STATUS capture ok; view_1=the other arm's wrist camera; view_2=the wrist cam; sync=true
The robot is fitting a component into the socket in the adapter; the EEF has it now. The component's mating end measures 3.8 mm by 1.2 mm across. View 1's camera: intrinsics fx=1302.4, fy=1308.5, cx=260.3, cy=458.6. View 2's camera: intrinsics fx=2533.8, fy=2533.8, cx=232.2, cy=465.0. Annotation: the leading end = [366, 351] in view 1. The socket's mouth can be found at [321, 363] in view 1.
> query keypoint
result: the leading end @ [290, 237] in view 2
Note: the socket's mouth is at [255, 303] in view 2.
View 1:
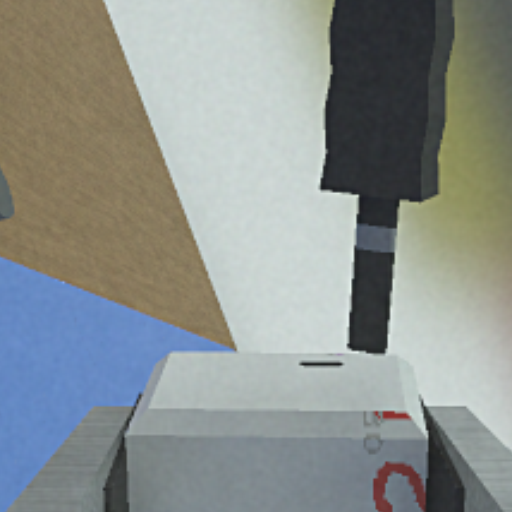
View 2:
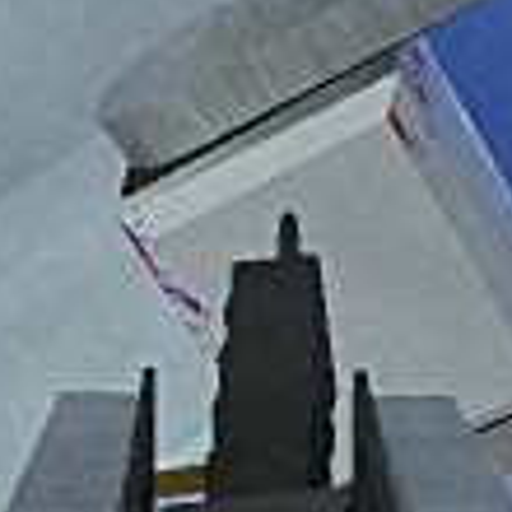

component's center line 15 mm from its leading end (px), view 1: [379, 188]
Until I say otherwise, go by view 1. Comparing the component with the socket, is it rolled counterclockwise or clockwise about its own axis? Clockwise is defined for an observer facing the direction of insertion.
clockwise
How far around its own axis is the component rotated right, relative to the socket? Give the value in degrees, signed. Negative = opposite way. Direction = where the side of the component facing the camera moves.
-22
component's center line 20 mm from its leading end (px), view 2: [281, 366]
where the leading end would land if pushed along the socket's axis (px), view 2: [290, 220]
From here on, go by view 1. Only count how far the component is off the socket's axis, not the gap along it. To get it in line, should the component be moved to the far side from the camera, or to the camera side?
To the far side from the camera, 5.1 mm.
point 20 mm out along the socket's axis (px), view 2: [250, 449]
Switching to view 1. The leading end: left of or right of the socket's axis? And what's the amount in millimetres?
4.3 mm right
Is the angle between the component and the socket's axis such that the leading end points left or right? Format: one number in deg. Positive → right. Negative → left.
-3
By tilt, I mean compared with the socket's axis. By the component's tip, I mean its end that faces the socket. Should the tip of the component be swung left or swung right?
It should be swung right.
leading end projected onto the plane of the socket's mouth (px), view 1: [366, 380]
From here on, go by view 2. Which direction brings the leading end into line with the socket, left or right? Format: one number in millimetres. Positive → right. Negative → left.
-2.3
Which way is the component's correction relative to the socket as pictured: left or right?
Left
